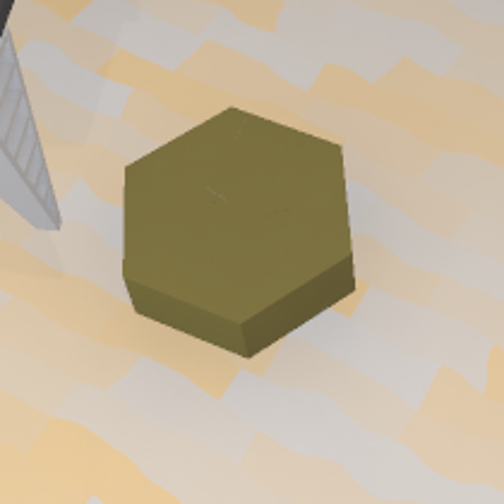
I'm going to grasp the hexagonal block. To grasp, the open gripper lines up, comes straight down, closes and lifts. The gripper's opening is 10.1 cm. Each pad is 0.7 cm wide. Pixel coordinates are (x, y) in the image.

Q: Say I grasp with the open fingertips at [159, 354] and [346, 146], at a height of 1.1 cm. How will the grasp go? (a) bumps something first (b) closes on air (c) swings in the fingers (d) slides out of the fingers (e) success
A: e
